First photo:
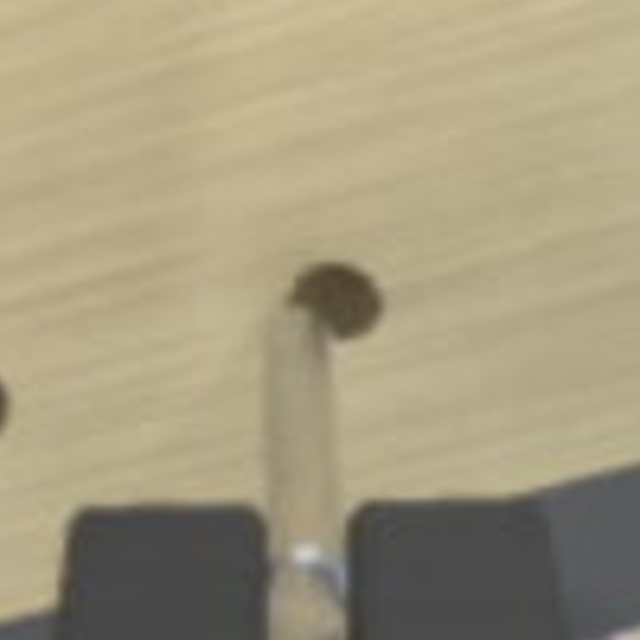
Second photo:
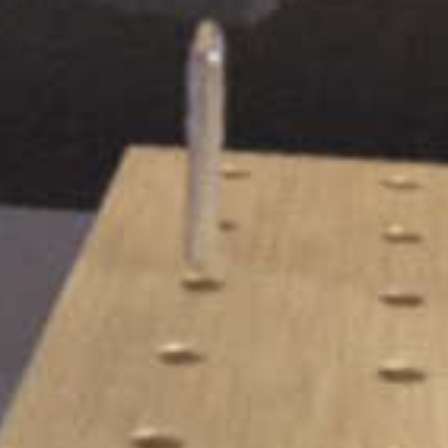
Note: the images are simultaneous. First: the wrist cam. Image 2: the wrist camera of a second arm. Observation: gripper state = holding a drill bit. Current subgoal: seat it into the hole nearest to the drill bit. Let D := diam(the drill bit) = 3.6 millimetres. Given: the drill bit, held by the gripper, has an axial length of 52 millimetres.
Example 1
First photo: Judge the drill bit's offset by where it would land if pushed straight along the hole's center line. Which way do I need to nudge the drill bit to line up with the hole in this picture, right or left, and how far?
Right, 2 mm
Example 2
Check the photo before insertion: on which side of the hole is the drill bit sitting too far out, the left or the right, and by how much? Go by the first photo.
The left, 2 mm
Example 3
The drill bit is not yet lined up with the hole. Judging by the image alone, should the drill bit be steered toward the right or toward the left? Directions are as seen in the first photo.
Toward the right
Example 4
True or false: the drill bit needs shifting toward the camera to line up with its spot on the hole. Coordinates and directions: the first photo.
True
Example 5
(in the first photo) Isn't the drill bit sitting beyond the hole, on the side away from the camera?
Yes
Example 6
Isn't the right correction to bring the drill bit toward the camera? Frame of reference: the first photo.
Yes
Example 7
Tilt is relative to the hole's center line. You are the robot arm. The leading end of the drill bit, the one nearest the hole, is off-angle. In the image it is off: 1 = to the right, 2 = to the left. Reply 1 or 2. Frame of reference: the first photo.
2
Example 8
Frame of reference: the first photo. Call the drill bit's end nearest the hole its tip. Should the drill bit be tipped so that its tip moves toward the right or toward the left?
Its tip should move toward the right.
